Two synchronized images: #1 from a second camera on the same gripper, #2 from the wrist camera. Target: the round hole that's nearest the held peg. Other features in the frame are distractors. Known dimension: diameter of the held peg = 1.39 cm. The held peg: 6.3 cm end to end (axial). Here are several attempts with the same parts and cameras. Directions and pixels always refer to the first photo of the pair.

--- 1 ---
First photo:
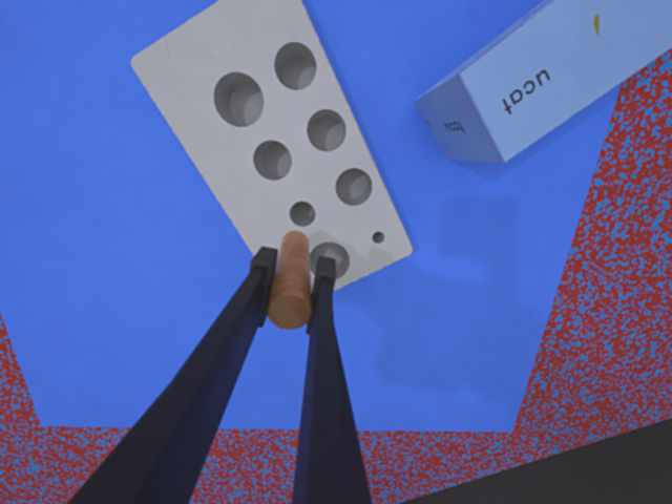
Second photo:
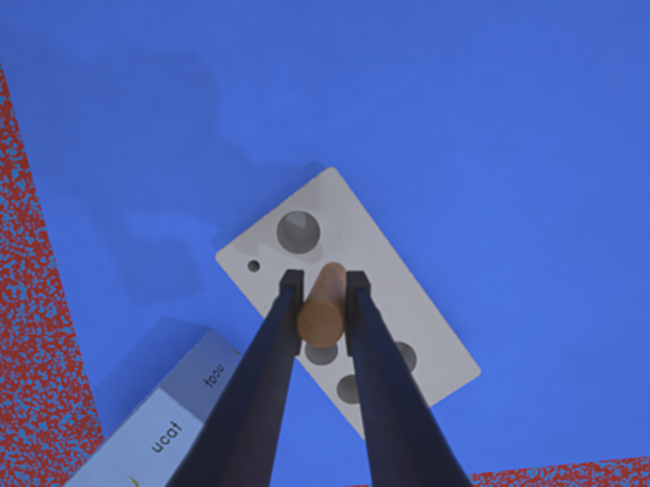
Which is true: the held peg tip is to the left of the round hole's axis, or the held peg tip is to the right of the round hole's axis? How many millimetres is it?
Left, 1.4 mm
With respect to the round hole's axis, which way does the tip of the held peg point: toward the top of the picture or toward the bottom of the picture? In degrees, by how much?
Up, 3°
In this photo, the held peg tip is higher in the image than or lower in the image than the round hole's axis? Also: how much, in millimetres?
Lower, 9.1 mm
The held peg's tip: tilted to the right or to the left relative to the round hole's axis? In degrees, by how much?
Left, 4°

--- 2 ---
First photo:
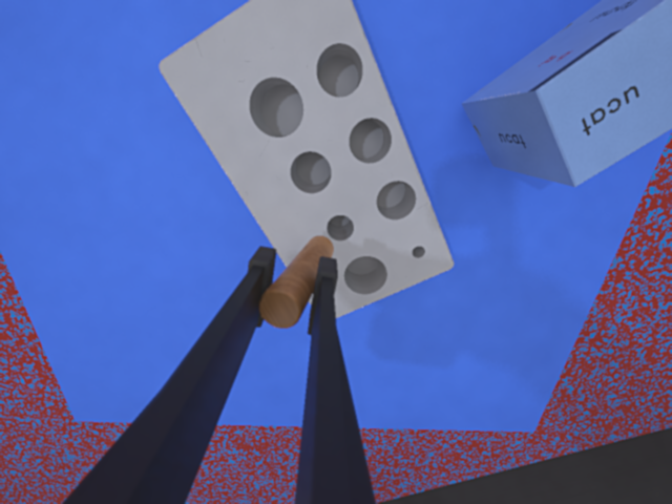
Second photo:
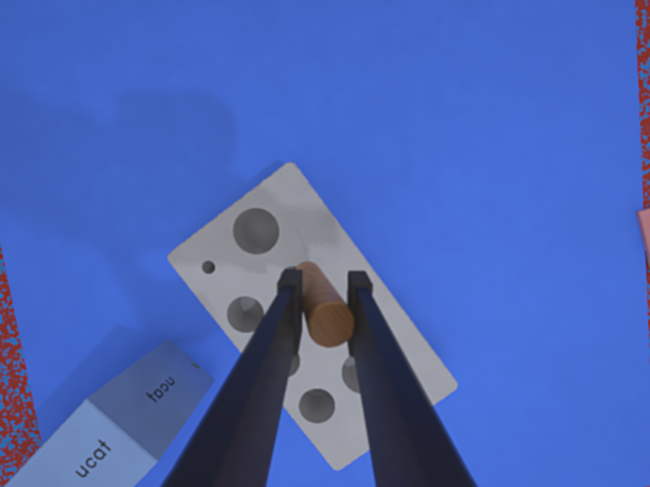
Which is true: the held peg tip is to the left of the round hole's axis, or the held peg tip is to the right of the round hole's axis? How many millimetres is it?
Left, 10.2 mm
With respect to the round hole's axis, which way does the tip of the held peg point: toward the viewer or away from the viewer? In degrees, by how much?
Away, 4°
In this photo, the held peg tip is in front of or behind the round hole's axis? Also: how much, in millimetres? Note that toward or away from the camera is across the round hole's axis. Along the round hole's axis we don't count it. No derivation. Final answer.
Behind, 4.8 mm
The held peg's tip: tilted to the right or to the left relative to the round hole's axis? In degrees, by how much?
Right, 10°
